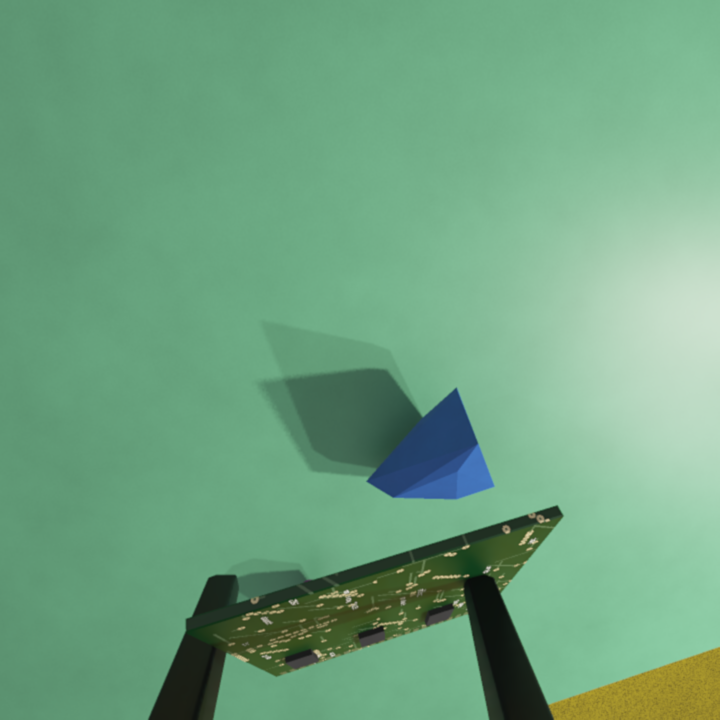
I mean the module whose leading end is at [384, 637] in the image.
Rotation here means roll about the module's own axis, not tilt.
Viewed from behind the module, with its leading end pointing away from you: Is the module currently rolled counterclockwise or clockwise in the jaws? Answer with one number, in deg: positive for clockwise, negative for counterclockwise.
-15.2
